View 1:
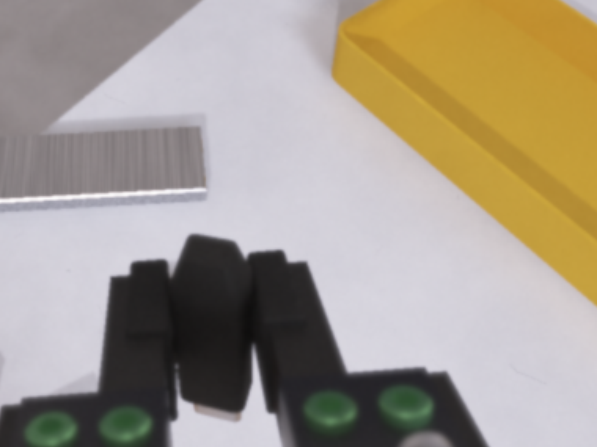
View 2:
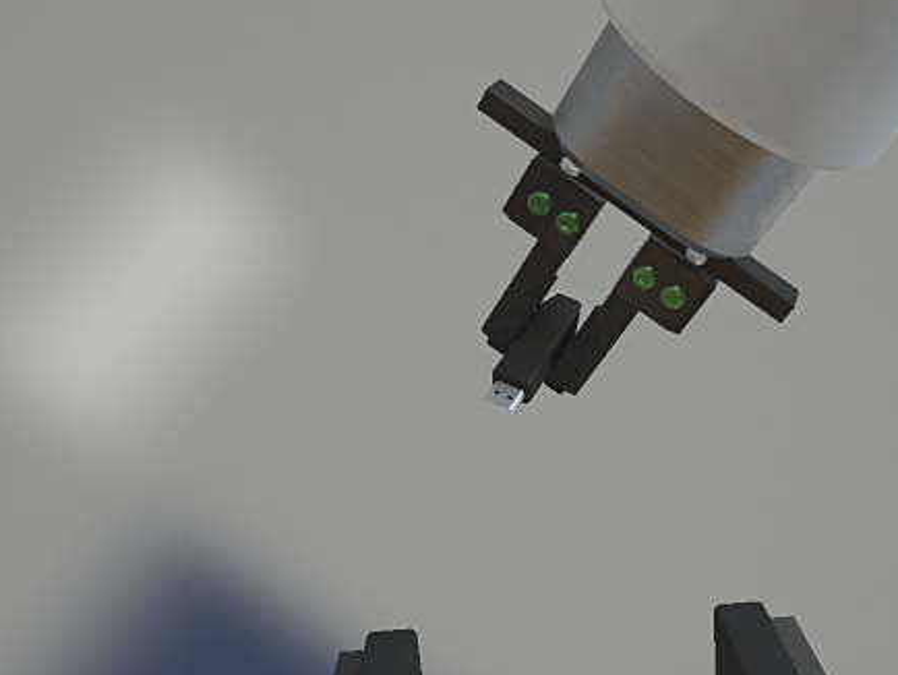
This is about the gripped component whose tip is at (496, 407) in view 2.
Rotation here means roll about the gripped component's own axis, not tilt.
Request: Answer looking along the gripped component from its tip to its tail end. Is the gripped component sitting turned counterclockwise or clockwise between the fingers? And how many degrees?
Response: Counterclockwise, 20 deg
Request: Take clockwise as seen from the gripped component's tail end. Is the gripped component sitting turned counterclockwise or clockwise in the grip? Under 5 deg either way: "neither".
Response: Clockwise
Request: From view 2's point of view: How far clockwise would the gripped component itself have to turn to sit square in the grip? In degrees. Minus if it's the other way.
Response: +20
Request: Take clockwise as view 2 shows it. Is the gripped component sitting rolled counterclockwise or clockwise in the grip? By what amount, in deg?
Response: Counterclockwise, 20 deg
